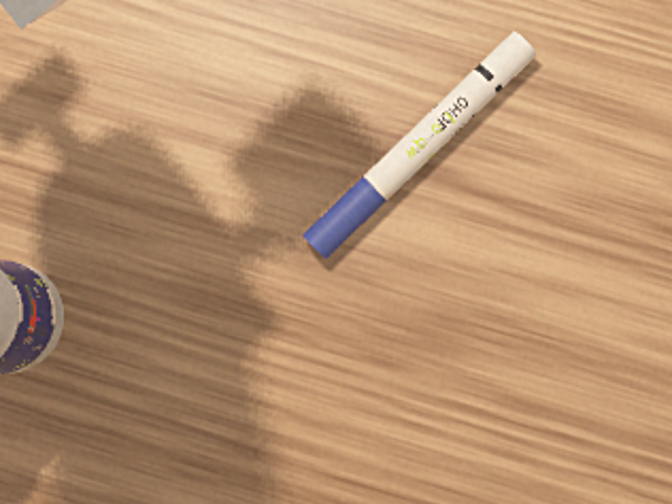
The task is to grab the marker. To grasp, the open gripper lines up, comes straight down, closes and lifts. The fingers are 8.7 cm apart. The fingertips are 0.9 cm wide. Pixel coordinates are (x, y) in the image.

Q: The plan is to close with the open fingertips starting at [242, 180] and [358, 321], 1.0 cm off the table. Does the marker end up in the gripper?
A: No.
